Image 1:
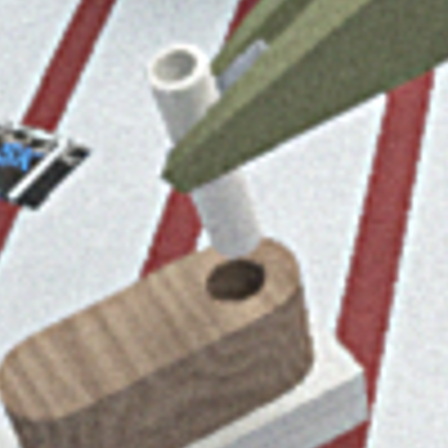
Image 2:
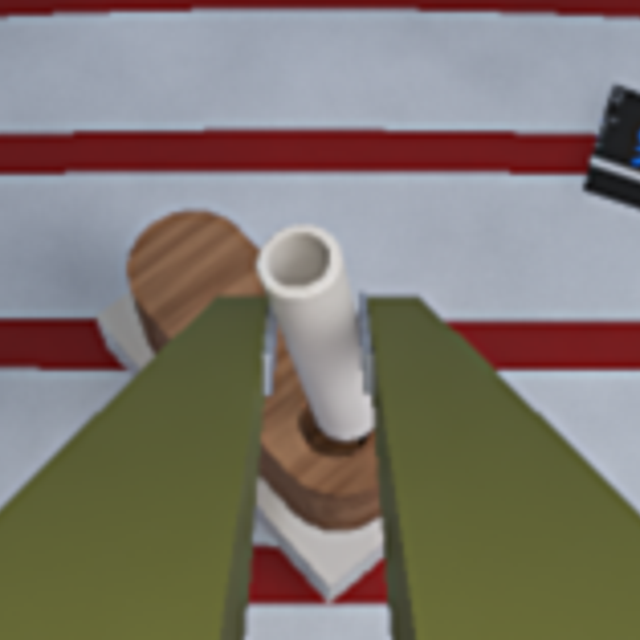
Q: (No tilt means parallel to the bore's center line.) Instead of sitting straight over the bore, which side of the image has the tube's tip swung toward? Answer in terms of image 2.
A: Right

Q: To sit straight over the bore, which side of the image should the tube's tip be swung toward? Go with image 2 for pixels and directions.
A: Left

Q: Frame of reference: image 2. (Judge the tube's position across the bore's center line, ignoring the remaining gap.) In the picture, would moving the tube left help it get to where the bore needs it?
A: Yes

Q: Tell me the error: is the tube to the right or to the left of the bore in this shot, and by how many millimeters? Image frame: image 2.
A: To the right, 1.8 millimeters

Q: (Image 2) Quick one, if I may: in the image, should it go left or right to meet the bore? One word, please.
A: left

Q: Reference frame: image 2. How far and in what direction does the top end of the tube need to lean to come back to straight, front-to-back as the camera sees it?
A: 2° toward the camera

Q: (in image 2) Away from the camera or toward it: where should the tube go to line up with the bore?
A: Away from it
